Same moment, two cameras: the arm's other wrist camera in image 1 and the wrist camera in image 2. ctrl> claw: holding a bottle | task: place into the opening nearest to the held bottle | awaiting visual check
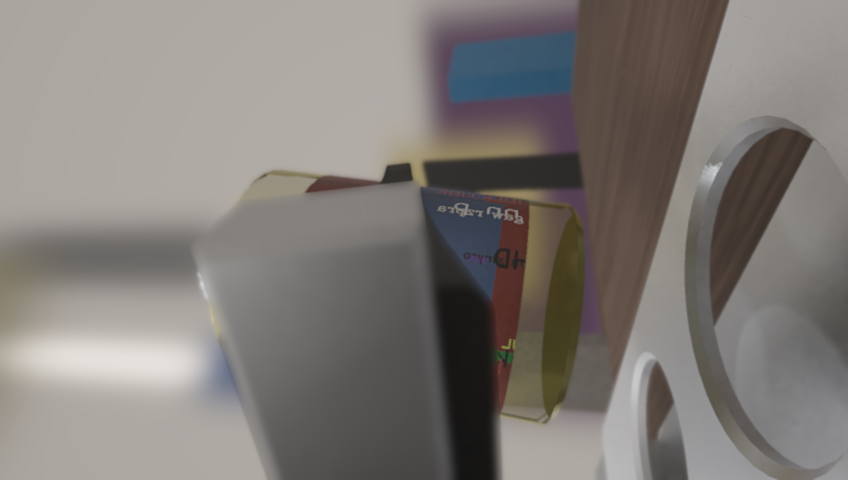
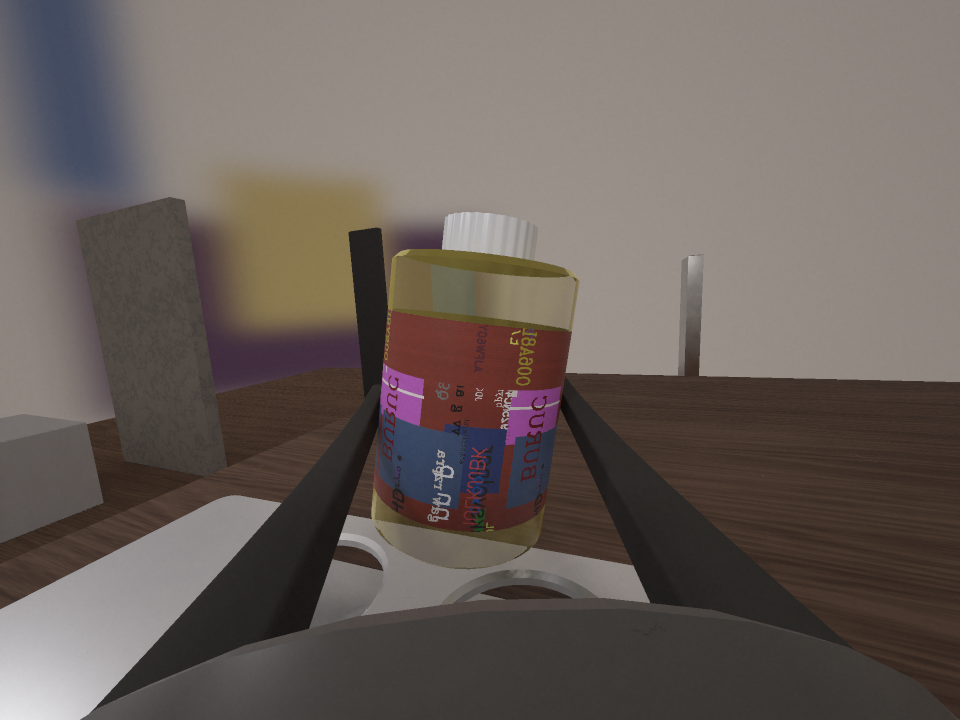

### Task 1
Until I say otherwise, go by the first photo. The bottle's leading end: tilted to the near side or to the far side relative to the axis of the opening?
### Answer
far side

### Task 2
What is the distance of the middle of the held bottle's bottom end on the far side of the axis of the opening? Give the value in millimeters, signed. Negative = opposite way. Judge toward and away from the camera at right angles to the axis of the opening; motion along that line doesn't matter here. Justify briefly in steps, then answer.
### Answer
The first photo: leading end at (559, 312), opening at (744, 290)
The second photo: leading end at (457, 514), opening at (524, 644)
Let g be the gap along the axis, d the offset away from the first photo's camera, and s the offset downward in the first photo
s ≈ 5.5 mm
In the first photo it looks 39.5 mm out along the axis: 0.92 g + 0.39 d - 0.01 s = 39.5
In the second photo it looks -21.3 mm across the axis (right is positive): -0.63 d - 0.78 s = -21.3
Solving: g = 31.5 mm, d = 27.0 mm
Answer: 27.0

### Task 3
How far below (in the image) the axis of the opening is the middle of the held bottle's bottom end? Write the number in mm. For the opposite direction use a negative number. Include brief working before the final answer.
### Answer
Leading end at (559, 312), opening at (744, 290)
Gap along the axis ≈ 31.5 mm
Pushed straight in, it lands at (693, 315)
Its miss has a component of 25.9 px toward the bottom of the picture
Scale that way ≈ 4.67 px/mm
Offset = 25.9 / 4.67 = 5.5 mm
Answer: 5.5

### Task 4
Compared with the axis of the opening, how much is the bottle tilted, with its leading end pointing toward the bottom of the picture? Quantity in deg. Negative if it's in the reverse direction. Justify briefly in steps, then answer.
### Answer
Leading end at (559, 312)
10 mm back along its center line: (521, 306)
If it were straight, that would be at (520, 311)
The difference has a component of 5.3 px toward the top of the picture
At about 3.79 px/mm, that's 5.3 / 3.79 = 1.4 mm
Its back end leans asin(1.4 / 10) = 8° that way, so its leading end points toward the bottom of the picture
Answer: 8
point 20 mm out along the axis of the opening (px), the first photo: (629, 289)
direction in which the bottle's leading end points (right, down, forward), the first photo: [0.98, 0.14, -0.15]
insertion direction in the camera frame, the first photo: [0.97, -0.01, -0.23]
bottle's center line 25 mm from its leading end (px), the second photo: (465, 444)
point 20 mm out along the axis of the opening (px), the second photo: (522, 584)
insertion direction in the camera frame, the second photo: [0.05, 0.99, 0.15]
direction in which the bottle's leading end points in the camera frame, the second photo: [-0.12, 0.98, 0.15]
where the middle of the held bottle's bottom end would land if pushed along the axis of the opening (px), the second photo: (462, 597)
